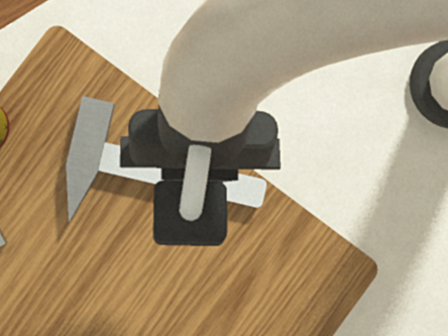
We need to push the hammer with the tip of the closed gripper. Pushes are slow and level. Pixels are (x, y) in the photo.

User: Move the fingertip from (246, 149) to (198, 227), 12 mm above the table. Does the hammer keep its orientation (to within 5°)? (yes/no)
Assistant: no
